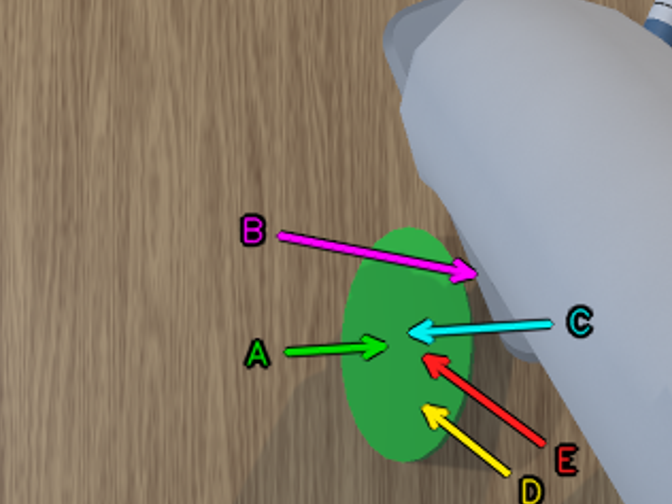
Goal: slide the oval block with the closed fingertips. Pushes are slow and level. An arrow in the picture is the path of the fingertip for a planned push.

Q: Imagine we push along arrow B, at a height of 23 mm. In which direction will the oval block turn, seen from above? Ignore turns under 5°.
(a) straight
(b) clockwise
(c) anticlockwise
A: b

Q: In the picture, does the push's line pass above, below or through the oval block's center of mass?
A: Above it

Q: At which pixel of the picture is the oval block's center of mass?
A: [409, 345]

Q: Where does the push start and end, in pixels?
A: From [281, 235] to [471, 273]
